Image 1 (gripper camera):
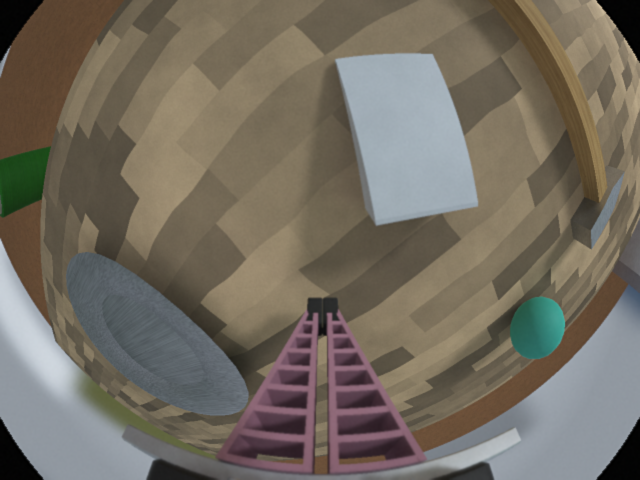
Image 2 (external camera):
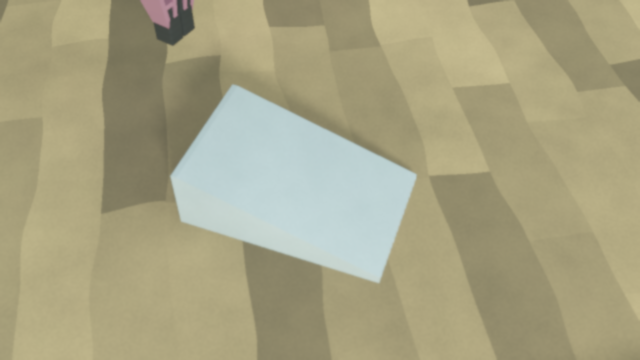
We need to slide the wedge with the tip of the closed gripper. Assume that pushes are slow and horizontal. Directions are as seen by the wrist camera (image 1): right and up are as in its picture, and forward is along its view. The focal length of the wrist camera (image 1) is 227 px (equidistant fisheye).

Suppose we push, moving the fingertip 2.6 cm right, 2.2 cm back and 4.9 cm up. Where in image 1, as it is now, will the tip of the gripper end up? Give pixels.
(389, 195)

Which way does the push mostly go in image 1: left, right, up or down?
up

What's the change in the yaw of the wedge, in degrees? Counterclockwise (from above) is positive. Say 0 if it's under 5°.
0
